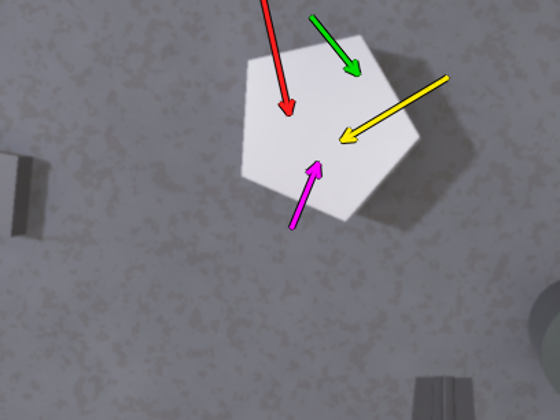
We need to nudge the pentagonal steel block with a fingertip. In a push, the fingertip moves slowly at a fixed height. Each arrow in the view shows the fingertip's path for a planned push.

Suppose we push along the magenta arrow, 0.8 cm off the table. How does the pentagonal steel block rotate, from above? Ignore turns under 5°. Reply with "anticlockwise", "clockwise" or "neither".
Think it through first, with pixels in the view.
The push goes from (291, 227) to (317, 164).
In the view, it goes mostly up.
The center of mass is at (329, 128).
The push's line passes through the center of mass.
Pushing up, through the center of mass, slides it with almost no turn.
Answer: neither
